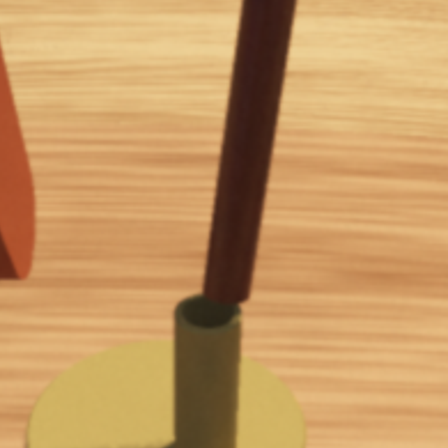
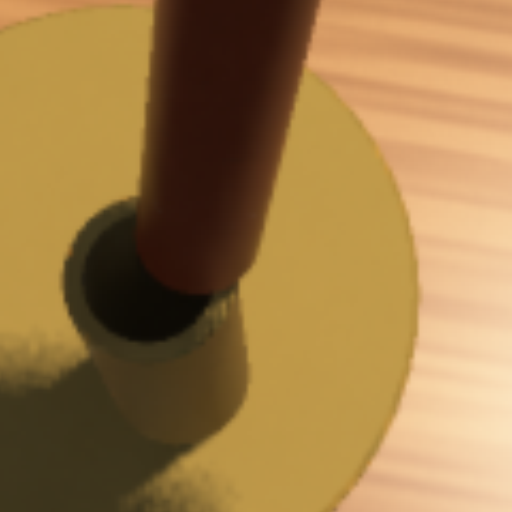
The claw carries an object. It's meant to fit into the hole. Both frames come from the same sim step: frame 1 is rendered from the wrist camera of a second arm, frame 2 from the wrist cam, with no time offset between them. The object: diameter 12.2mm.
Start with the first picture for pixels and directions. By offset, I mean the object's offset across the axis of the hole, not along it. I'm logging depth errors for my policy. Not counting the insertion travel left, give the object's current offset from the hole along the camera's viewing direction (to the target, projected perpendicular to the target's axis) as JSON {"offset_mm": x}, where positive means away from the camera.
{"offset_mm": 4}
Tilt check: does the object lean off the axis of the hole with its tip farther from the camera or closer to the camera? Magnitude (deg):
9° closer
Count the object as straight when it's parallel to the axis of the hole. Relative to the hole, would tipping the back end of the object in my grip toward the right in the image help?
No
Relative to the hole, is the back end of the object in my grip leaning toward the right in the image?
Yes
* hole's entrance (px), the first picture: [208, 312]
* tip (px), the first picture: [226, 292]
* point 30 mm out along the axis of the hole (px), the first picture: [210, 209]
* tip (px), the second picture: [198, 235]
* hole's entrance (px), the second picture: [149, 276]
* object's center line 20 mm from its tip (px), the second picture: [213, 142]
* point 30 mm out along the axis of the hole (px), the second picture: [118, 181]
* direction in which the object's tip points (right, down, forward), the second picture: [-0.12, 0.50, 0.86]
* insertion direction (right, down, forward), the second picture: [0.00, 0.39, 0.92]
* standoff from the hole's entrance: 3 mm
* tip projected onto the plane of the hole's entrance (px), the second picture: [199, 244]
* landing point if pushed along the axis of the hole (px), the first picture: [225, 302]
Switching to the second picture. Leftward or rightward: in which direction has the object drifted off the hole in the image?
Rightward
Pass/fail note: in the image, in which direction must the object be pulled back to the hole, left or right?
Left
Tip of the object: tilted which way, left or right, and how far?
9° to the left
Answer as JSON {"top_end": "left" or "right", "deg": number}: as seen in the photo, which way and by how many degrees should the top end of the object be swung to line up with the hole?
{"top_end": "left", "deg": 9}
